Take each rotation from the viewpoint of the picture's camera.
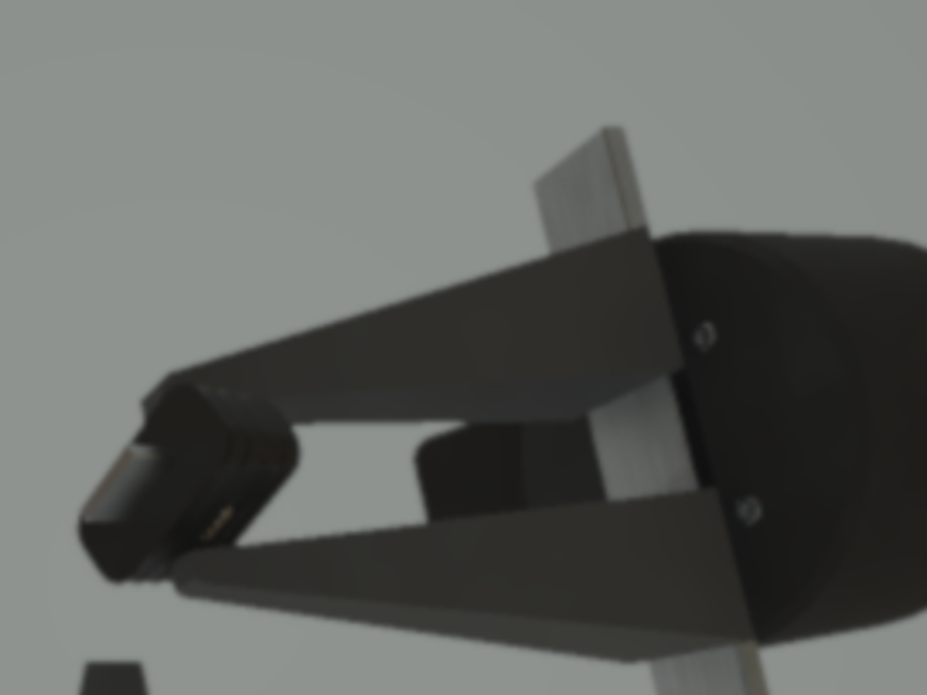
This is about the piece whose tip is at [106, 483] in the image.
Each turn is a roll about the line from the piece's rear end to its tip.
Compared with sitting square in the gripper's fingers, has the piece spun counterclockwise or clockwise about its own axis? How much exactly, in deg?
counterclockwise, 30°
